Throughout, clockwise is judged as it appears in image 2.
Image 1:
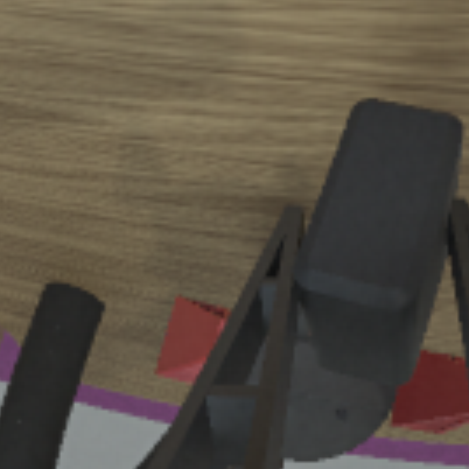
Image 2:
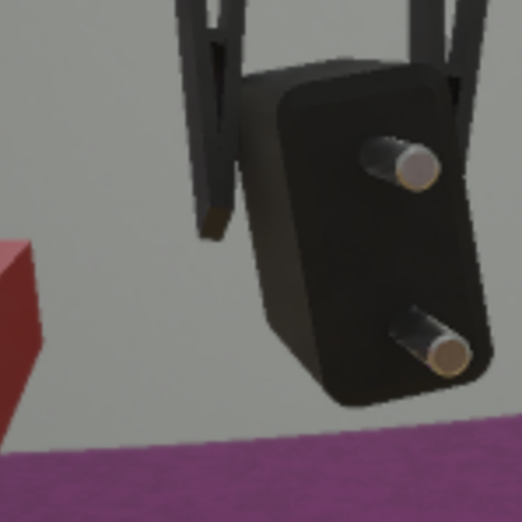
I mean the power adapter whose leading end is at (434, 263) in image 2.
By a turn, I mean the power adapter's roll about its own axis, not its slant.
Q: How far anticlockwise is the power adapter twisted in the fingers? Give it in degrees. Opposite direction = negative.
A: 17.5
